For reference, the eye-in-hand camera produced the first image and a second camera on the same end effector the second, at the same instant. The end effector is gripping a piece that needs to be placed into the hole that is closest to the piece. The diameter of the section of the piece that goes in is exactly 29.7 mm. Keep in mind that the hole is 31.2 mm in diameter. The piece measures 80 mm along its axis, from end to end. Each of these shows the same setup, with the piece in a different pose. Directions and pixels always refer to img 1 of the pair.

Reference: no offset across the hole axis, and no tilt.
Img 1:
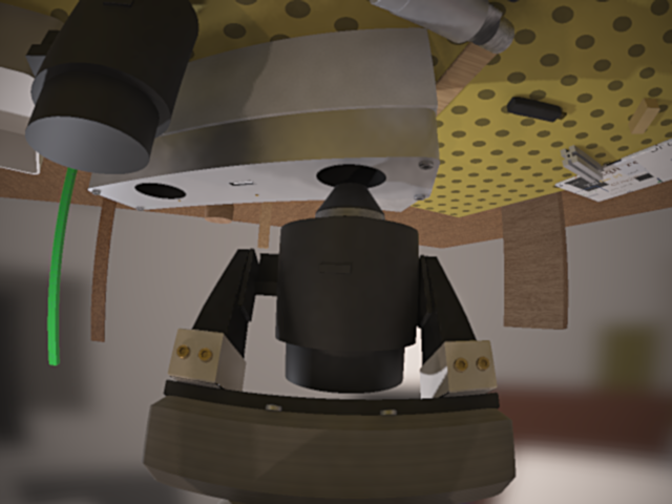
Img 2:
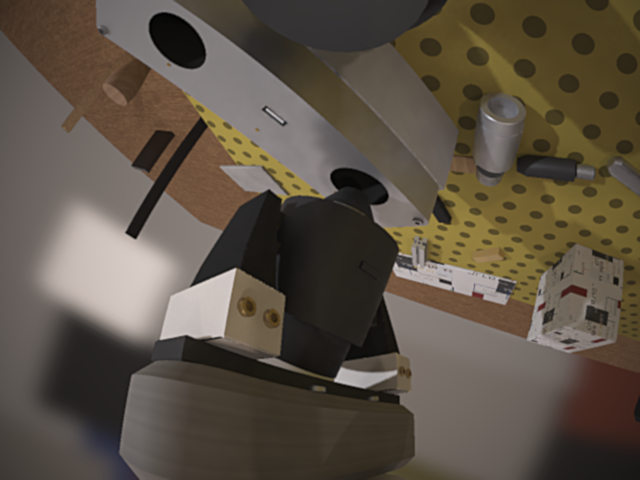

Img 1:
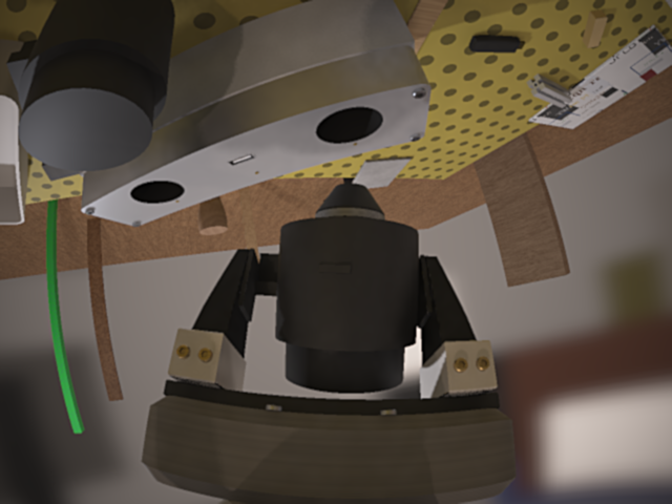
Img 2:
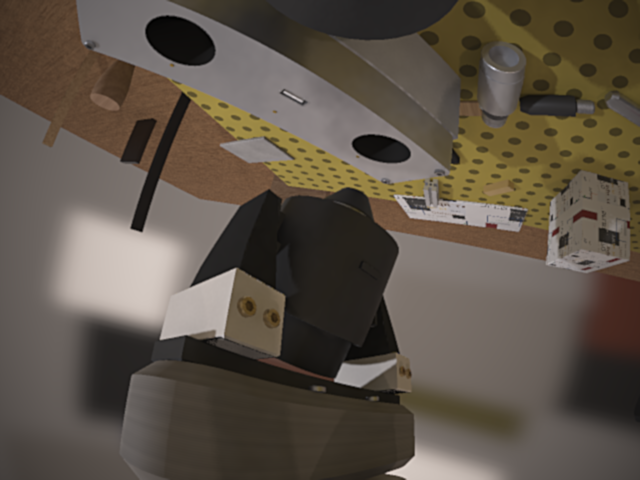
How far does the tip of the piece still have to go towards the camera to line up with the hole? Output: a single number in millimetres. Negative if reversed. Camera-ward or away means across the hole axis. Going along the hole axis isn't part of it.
5
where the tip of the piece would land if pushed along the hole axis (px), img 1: (337, 134)
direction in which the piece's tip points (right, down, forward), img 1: [0.04, -0.99, 0.14]
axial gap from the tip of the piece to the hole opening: 28 mm

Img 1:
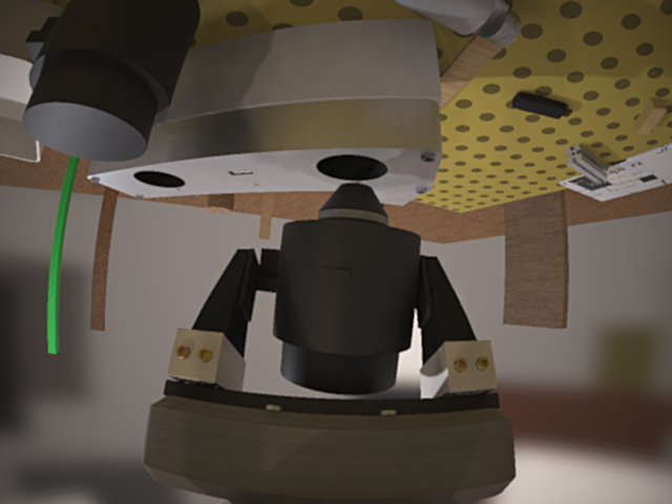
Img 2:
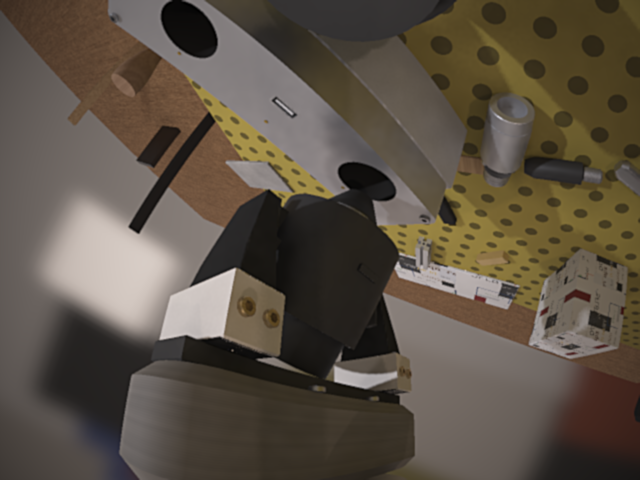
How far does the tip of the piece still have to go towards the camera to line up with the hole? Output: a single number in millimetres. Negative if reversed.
2
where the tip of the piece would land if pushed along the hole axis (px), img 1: (356, 170)
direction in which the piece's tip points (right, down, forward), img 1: [0.09, -0.99, 0.08]
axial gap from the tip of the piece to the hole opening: 8 mm
